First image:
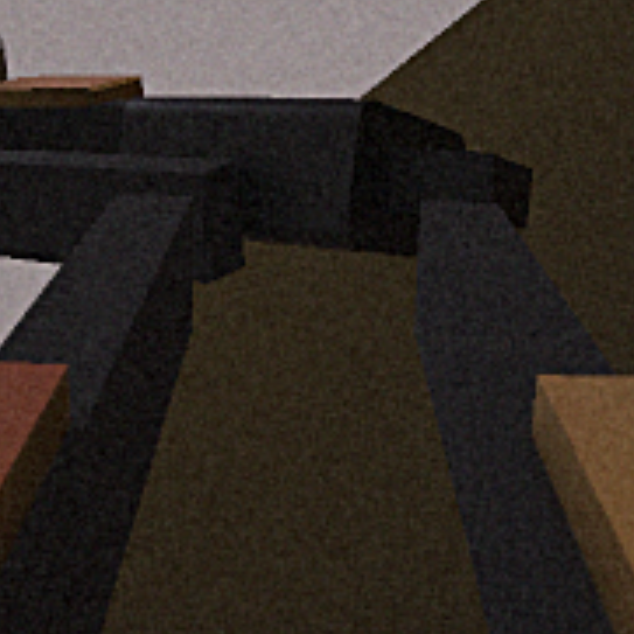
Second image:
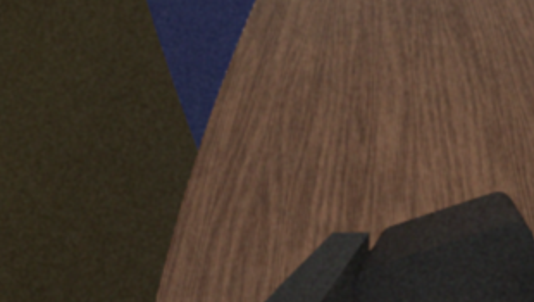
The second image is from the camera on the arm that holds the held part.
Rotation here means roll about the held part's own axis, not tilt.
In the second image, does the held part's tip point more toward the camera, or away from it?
away
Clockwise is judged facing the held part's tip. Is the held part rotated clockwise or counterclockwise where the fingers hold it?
clockwise
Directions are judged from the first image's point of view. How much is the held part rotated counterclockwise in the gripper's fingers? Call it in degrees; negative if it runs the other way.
-19.6
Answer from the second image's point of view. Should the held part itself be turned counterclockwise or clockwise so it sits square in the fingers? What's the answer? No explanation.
clockwise
